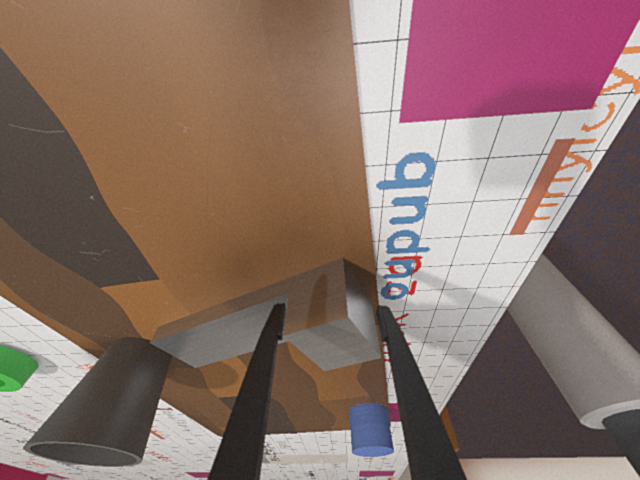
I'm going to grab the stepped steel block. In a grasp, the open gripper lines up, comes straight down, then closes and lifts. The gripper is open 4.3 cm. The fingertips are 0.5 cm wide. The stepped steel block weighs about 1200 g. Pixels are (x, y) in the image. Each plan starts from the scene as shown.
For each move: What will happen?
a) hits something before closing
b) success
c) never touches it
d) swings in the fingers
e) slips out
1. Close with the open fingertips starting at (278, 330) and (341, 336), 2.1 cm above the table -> a
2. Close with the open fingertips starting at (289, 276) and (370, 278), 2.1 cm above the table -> c
